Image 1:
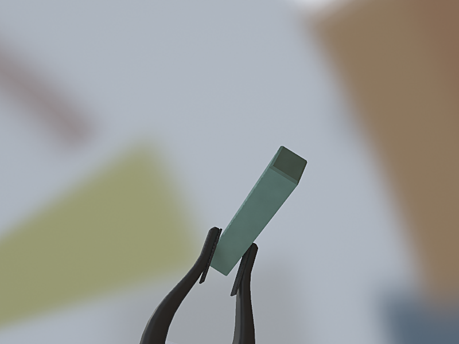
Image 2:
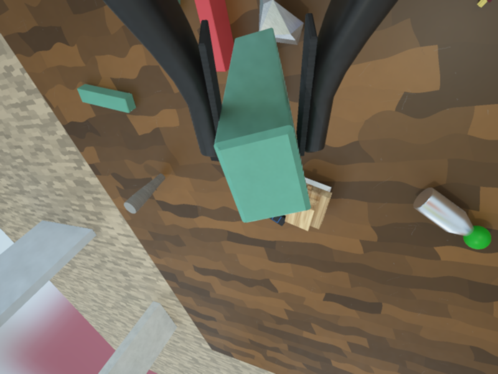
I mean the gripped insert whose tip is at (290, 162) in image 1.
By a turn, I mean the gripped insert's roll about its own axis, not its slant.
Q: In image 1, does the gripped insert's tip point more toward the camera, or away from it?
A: Toward
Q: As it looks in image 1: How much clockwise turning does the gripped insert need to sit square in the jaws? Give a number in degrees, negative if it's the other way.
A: -12
